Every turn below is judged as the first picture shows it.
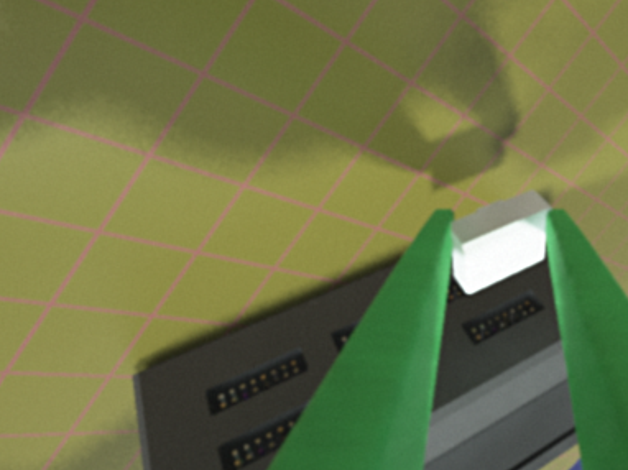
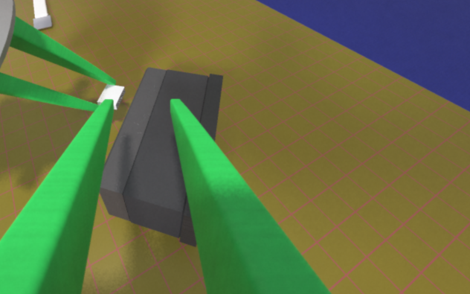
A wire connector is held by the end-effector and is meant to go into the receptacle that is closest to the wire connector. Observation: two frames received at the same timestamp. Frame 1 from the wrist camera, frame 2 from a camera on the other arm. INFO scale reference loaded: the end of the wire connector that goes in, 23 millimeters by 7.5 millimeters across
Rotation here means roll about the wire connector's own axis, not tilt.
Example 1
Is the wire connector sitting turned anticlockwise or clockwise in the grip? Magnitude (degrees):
32° anticlockwise
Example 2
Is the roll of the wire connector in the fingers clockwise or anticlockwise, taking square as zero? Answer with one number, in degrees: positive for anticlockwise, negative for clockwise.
+32
